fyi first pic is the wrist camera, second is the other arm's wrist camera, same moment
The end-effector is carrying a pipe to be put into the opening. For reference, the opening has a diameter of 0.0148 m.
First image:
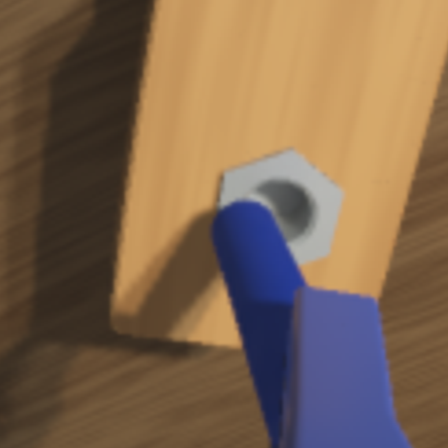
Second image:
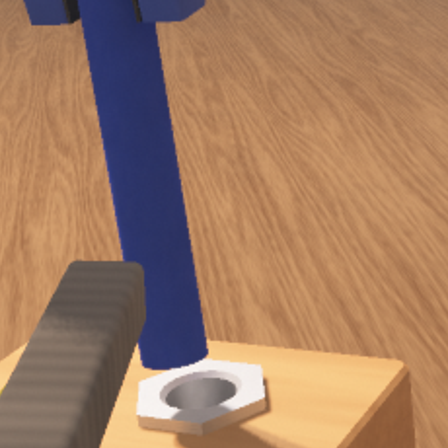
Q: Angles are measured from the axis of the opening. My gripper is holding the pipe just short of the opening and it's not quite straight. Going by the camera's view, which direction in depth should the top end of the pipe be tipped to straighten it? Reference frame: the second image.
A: Toward the camera

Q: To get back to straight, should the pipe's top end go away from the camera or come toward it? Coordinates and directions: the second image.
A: Toward

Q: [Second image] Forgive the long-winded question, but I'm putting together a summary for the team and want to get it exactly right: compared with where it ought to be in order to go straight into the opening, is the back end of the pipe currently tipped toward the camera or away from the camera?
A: Away

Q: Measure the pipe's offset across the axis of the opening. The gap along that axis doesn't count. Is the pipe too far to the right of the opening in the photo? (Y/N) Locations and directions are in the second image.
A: N

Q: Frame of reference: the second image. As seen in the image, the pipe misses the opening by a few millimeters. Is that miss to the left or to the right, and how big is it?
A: To the left, 4.1 mm

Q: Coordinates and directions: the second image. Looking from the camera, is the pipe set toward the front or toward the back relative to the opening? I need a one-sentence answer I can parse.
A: It is set toward the front.
